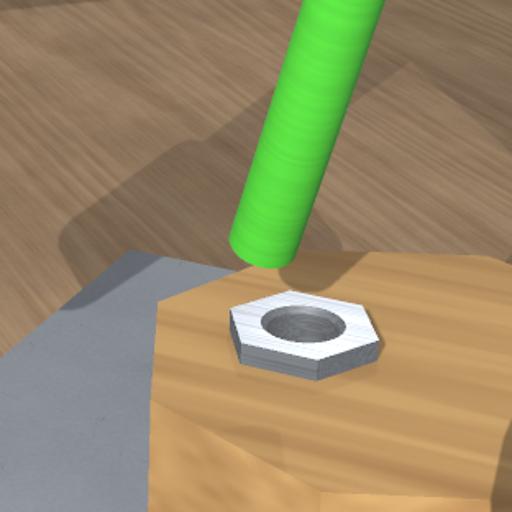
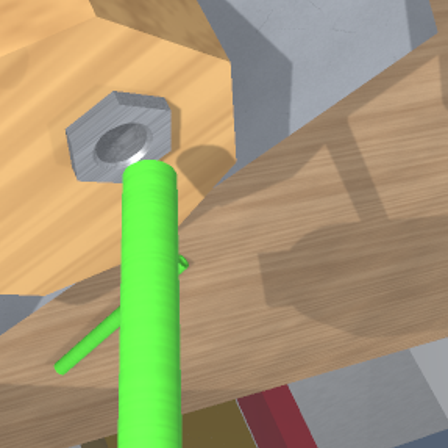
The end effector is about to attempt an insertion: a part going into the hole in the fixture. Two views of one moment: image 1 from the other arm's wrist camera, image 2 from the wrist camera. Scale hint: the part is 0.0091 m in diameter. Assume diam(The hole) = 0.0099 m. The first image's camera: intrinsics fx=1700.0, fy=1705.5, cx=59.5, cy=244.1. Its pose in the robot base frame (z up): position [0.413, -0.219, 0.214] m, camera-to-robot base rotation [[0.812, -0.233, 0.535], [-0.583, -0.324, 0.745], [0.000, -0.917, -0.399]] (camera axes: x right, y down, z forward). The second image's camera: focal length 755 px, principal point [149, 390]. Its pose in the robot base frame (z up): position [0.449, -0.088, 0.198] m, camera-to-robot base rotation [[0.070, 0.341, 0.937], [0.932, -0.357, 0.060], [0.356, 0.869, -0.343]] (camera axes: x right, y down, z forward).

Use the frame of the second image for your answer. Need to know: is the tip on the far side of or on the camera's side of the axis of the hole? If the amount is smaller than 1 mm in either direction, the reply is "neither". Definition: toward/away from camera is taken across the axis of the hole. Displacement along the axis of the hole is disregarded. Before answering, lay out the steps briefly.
The second image: tip at [149, 178], hole at [123, 146]
The first image: tip at [262, 244], hole at [303, 323]
Let g be the gap along the axis, d the offset away from the second image's camera, and s the offset to the right in the second image
s ≈ 2.0 mm
In the second image it looks 6.2 mm out along the axis: 0.8 g + 0.6 d - 0.01 s = 6.2
In the first image it looks -5.9 mm across the axis (right is positive): 0.57 d - 0.82 s = -5.9
Solving: g = 13.4 mm, d = -7.5 mm
Answer: Camera's side
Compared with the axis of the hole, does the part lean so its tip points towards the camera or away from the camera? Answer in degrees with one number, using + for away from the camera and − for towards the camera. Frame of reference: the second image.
7
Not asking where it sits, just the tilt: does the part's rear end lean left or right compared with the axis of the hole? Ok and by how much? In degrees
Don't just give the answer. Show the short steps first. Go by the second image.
Tip at [149, 178]
30 mm back along its center line: [149, 341]
If it were straight, that would be at [220, 332]
The difference has a component of 67.7 px left
At about 6.67 px/mm, that's 67.7 / 6.67 = 10.1 mm
Its rear end leans asin(10.1 / 30) = 20° that way, so its tip points right
Answer: 20° left
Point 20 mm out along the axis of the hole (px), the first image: [311, 186]
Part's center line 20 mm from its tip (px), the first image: [302, 125]
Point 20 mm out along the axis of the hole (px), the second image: [163, 235]
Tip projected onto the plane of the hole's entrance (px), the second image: [121, 116]
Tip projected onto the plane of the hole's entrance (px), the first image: [258, 336]
